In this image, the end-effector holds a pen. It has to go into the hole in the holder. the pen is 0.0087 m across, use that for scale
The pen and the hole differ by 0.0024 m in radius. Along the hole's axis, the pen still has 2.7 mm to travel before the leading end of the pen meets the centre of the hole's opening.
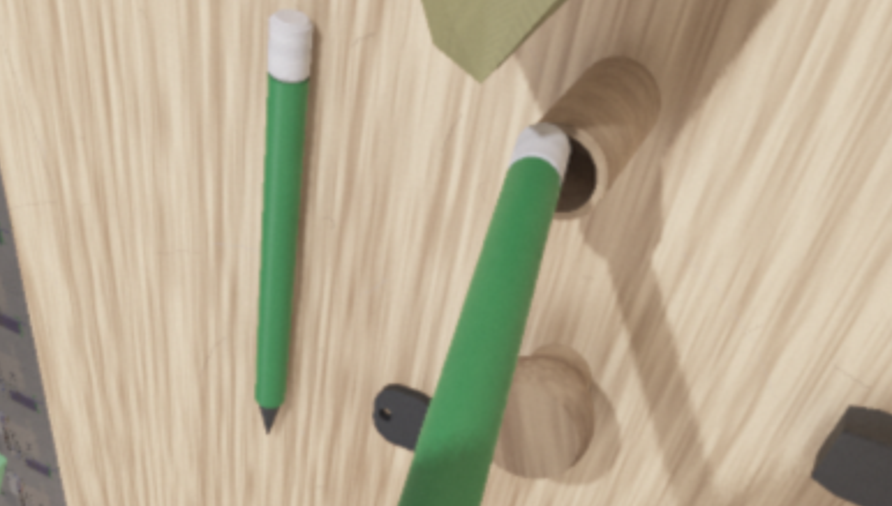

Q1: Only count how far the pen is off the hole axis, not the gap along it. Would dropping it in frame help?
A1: Yes
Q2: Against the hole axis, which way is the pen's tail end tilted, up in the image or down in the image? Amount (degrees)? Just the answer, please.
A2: 3° down
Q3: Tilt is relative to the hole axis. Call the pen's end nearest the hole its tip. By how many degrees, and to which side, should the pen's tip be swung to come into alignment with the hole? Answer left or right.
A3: 13 degrees, right
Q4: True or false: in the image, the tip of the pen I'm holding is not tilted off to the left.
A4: False
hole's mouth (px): (558, 174)
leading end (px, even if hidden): (543, 146)
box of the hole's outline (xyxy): [520, 133, 597, 212]
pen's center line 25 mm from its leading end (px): (519, 229)
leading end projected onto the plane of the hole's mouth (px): (548, 139)
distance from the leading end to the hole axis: 0.0058 m
